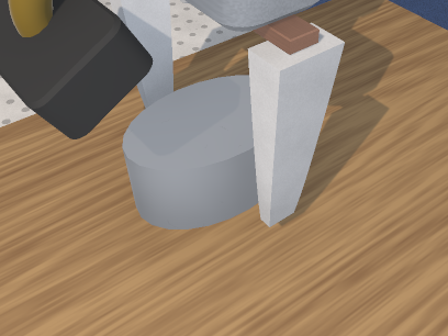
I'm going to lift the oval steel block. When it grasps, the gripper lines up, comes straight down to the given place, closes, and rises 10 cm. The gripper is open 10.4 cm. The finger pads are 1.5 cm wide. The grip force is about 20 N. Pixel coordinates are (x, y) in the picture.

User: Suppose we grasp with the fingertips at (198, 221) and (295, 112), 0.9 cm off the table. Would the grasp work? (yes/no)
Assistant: no
